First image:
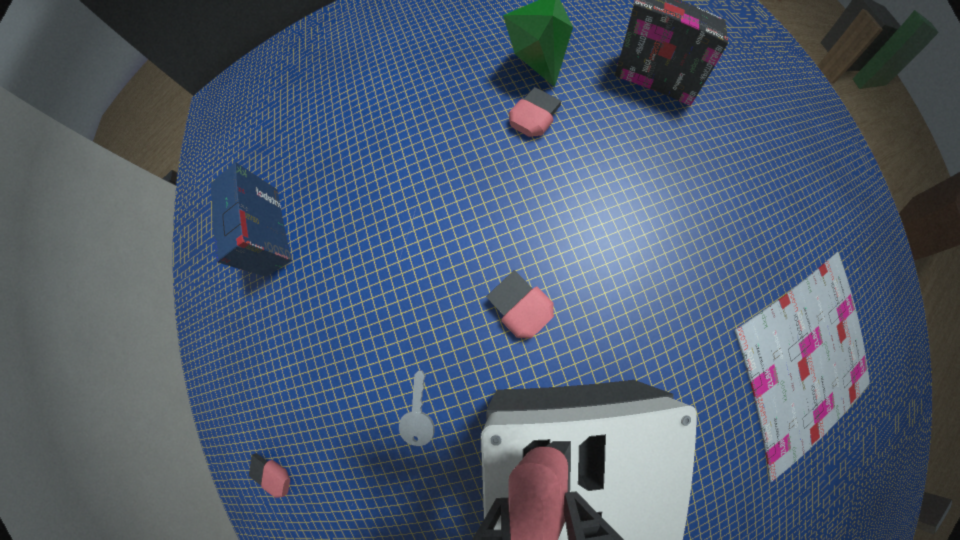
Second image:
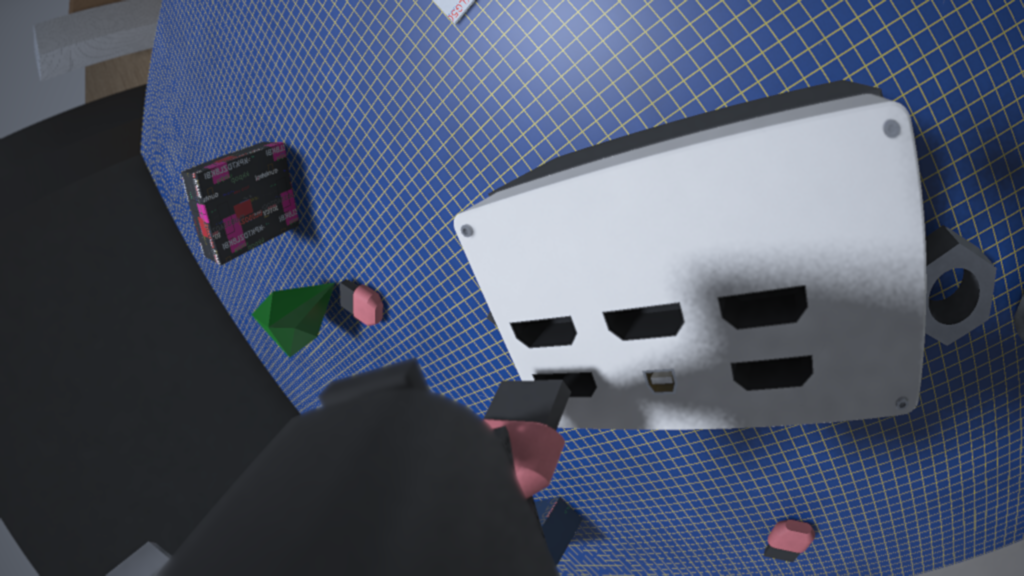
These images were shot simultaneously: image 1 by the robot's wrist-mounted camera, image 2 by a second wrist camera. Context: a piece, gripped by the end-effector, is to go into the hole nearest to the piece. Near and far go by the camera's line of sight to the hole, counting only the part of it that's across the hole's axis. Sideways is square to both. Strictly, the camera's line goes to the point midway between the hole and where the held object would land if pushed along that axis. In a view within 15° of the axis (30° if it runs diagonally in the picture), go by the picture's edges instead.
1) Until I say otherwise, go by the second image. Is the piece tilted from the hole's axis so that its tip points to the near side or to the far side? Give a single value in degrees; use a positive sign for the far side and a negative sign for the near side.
-12
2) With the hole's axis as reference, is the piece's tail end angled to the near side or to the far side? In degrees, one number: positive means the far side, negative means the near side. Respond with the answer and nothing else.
12
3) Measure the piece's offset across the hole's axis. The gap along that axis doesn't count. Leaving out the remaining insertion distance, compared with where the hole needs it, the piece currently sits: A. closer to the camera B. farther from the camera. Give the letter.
A
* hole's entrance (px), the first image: [536, 468]
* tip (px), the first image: [556, 471]
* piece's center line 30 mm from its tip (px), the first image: [532, 513]
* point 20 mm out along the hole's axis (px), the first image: [538, 491]
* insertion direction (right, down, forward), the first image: [0.13, 0.20, 0.97]
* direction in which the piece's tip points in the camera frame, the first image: [0.40, 0.18, 0.90]
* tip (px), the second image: [538, 389]
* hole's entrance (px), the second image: [565, 385]
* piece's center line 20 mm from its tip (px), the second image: [514, 444]
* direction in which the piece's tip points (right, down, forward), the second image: [0.37, -0.68, 0.63]
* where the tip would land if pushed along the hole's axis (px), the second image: [552, 370]
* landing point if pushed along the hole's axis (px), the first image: [553, 461]
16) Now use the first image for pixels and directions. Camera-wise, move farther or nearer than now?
Farther
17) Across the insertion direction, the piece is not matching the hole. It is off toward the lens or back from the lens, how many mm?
Toward the lens, 1.7 mm.
